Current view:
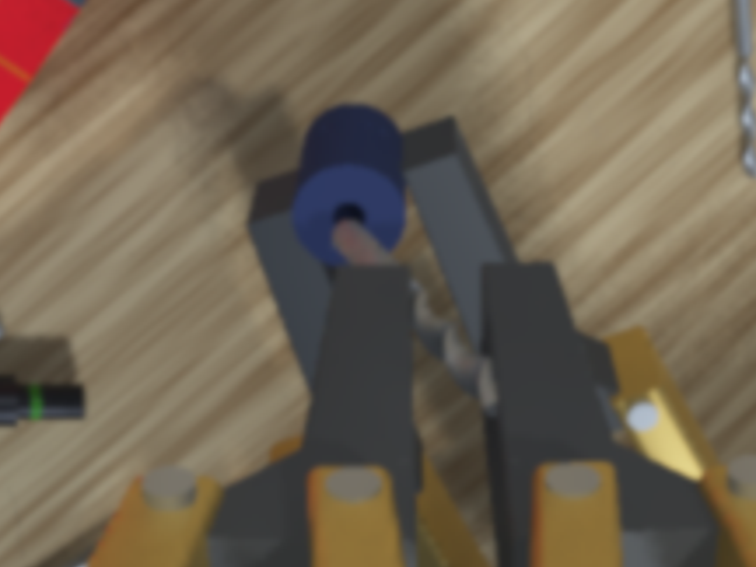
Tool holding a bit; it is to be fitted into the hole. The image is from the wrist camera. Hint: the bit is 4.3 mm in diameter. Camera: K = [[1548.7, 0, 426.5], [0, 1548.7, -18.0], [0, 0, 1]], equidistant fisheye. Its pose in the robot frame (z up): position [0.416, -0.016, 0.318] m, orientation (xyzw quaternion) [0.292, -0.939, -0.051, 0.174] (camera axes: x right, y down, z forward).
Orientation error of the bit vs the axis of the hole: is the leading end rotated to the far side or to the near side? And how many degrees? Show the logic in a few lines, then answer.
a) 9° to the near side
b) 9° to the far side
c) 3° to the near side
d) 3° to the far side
Leading end at (347, 235)
50 mm back along its center line: (478, 376)
If it were straight, that would be at (334, 450)
The difference has a component of 69.2 px to the near side
At about 8.59 px/mm, that's 69.2 / 8.59 = 8.1 mm
Its back end leans asin(8.1 / 50) = 9° that way, so its leading end points to the far side
Final answer: b
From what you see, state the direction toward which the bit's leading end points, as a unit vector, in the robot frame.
[-0.04, 0.06, -1.00]
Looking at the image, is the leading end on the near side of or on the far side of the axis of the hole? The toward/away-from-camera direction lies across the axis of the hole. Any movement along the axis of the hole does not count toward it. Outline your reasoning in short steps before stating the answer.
Leading end at (347, 235), hole at (349, 217)
Gap along the axis ≈ 9.8 mm
Pushed straight in, it lands at (349, 203)
Its miss has a component of 13.7 px to the near side
Scale that way ≈ 6.81 px/mm
Offset = 13.7 / 6.81 = 2.0 mm
Final answer: near side
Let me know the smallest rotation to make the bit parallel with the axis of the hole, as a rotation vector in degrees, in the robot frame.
[-16, 8, 1]
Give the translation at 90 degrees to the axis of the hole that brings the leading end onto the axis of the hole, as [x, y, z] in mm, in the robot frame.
[-1.1, 1.7, -0.2]
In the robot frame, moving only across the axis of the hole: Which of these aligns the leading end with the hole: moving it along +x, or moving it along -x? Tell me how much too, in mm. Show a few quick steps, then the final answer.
Move right ≈ 0.0 mm, along [-0.82, -0.51, 0.27]
Move to the far side ≈ 2.0 mm, along [-0.55, 0.83, -0.09]
x: 0.0 × -0.82 + 2.0 × -0.55 = -1.1 mm
Final answer: -x, 1.1 mm
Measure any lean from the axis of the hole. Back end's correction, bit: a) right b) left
b
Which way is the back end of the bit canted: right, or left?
It's canted right.
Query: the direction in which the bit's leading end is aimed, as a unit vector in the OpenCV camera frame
[-0.30, -0.13, 0.94]
